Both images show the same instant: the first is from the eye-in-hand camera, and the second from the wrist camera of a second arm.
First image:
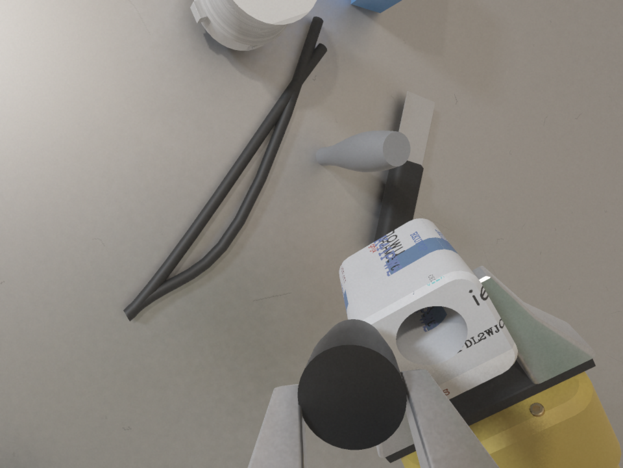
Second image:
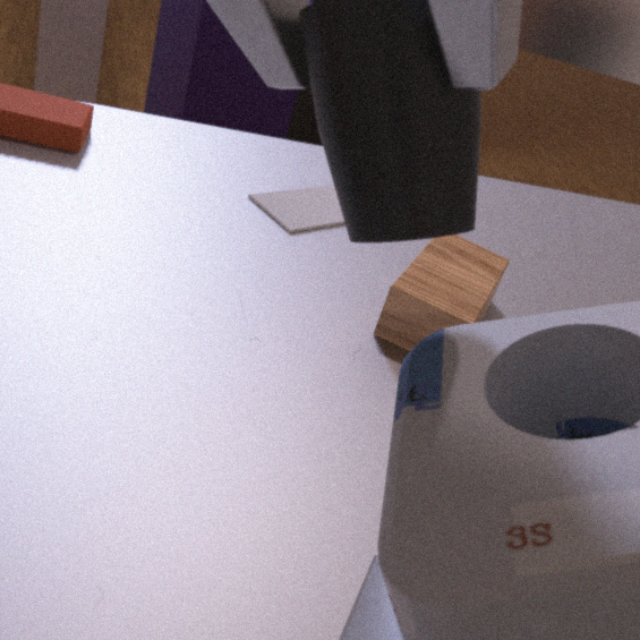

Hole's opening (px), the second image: (575, 375)
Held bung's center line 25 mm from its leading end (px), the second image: (391, 35)
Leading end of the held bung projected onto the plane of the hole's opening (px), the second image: (429, 311)
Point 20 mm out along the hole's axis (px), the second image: (559, 220)

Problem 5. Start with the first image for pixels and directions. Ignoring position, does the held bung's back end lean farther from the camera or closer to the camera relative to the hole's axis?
Closer

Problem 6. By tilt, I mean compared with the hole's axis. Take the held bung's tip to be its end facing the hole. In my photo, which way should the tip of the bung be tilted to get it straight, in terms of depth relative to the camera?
Toward the camera
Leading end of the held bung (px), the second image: (413, 234)
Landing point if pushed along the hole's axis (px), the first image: (348, 322)

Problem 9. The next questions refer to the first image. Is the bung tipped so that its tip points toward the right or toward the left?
Its tip points toward the right.
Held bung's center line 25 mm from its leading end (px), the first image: (351, 391)
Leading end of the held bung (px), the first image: (353, 349)
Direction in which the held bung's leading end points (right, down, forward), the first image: [0.12, -0.08, 0.99]
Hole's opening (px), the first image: (431, 336)
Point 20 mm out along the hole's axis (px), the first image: (455, 385)

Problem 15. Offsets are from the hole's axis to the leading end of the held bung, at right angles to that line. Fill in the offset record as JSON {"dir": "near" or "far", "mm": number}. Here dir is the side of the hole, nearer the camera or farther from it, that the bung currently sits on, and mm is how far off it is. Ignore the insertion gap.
{"dir": "near", "mm": 13.8}

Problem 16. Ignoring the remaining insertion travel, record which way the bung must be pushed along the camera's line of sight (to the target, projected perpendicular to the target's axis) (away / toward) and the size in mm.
Away, 13.8 mm
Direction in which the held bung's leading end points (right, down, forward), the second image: [0.09, 0.98, 0.16]

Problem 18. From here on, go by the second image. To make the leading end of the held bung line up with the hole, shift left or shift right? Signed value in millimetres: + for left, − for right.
-16.8

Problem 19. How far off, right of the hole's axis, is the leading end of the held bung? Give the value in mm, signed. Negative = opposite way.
-16.8
